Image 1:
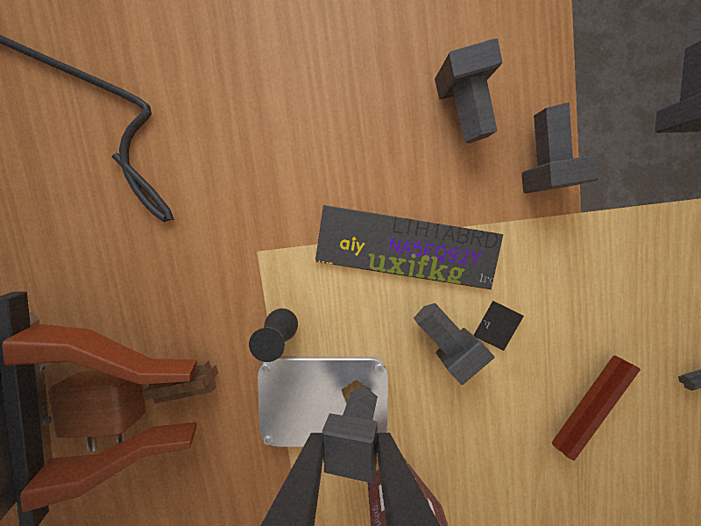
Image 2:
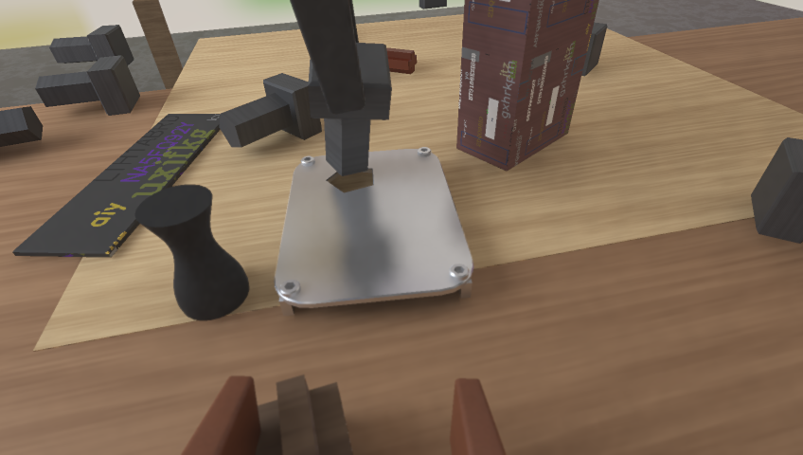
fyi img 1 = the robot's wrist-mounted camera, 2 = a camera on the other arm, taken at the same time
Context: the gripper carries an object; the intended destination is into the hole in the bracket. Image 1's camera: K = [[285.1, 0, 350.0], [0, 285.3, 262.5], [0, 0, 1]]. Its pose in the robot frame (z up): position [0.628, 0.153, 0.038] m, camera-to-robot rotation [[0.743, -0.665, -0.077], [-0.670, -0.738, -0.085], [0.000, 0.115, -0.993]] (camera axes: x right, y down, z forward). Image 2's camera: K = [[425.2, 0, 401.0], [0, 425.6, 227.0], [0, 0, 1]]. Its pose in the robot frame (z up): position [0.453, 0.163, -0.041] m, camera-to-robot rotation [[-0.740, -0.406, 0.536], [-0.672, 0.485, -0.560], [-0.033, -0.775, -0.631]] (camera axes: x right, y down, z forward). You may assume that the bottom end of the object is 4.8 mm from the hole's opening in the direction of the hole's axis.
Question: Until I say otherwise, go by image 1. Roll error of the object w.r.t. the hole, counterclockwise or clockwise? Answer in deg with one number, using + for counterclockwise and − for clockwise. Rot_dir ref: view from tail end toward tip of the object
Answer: 0

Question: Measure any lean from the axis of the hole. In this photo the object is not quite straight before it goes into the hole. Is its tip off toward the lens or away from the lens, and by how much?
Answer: Toward the lens, 6°

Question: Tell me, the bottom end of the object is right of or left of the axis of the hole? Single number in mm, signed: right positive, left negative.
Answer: 5

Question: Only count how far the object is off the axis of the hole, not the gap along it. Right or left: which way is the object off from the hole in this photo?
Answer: It's off to the right.

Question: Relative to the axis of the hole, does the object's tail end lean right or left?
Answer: left

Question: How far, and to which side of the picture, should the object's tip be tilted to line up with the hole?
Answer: 14° to the left

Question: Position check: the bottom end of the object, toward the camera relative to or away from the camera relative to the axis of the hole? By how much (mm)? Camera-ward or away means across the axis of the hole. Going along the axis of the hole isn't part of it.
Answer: 0 mm
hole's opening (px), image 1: (356, 394)
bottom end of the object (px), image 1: (364, 398)
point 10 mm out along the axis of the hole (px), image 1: (356, 404)
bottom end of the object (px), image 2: (348, 161)
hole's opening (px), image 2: (352, 178)
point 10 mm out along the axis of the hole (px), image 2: (349, 155)
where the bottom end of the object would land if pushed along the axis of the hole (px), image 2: (350, 171)
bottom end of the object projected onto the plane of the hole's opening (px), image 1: (363, 393)
